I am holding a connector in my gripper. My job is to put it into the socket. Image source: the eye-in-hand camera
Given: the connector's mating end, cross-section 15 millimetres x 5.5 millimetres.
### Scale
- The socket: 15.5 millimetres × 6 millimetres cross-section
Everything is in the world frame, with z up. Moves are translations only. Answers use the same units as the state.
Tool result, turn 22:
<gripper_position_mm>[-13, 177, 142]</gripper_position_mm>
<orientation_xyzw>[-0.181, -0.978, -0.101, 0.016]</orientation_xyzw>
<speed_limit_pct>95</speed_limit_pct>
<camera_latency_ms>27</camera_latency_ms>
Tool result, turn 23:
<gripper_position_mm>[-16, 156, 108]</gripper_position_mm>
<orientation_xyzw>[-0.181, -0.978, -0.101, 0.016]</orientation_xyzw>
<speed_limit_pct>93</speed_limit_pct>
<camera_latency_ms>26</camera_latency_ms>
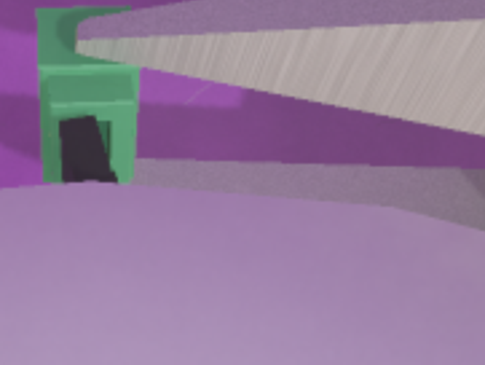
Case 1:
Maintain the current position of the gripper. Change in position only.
[0, 0, 0]

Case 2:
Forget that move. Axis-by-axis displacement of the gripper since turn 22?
[-3, -21, -34]

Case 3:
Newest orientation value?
[-0.181, -0.978, -0.101, 0.016]
